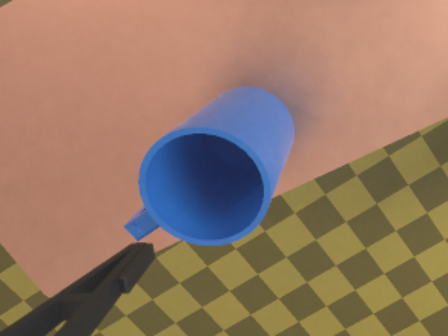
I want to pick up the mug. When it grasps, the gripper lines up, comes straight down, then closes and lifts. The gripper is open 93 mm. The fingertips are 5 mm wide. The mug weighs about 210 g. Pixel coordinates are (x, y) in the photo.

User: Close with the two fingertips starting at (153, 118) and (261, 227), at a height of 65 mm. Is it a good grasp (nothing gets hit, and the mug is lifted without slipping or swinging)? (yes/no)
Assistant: yes
